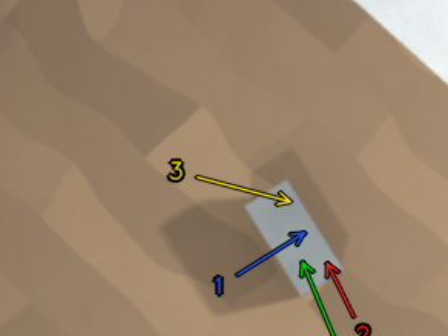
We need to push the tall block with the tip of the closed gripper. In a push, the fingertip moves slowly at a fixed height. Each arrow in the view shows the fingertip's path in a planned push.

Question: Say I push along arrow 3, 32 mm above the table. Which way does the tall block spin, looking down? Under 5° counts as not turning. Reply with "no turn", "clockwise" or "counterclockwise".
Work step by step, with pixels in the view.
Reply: The push goes from [196, 177] to [290, 201].
In the view, it goes mostly right.
The center of mass is at [294, 242].
The push's line passes above the center of mass.
Pushing right, above the center of mass, turns it clockwise.
Answer: clockwise
